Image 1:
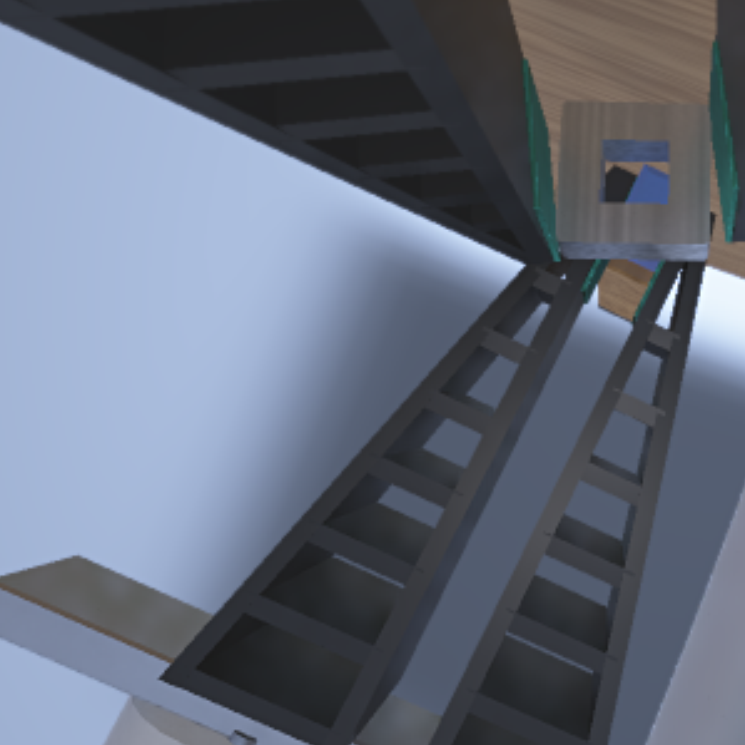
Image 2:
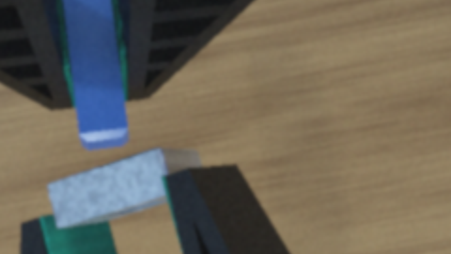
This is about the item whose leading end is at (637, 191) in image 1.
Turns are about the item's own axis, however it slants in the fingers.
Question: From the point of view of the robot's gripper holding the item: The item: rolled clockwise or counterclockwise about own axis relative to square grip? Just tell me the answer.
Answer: clockwise

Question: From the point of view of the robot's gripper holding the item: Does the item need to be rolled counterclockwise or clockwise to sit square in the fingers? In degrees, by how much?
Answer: counterclockwise, 8 degrees
